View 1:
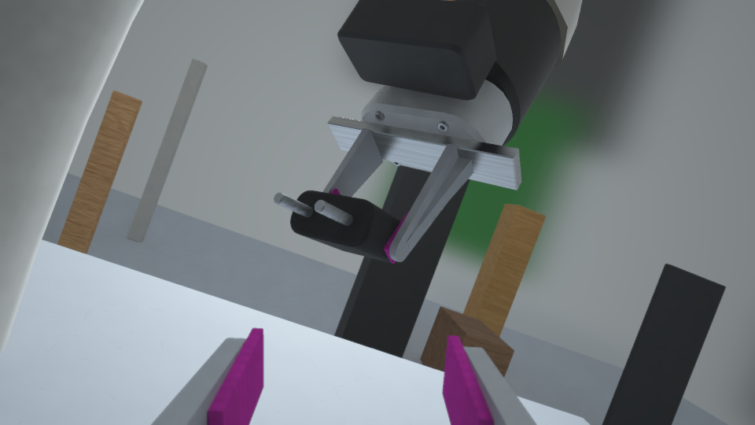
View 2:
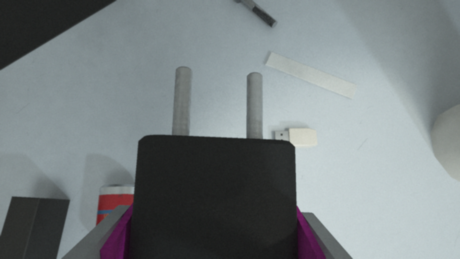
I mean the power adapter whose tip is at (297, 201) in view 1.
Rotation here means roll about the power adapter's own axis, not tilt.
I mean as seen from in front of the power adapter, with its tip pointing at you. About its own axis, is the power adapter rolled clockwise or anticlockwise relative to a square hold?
anticlockwise
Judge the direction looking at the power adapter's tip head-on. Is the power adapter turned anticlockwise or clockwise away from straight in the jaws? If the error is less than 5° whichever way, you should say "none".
anticlockwise
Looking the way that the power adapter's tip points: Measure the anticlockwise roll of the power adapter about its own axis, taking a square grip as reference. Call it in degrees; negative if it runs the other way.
-6.3
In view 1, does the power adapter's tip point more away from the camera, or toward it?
toward
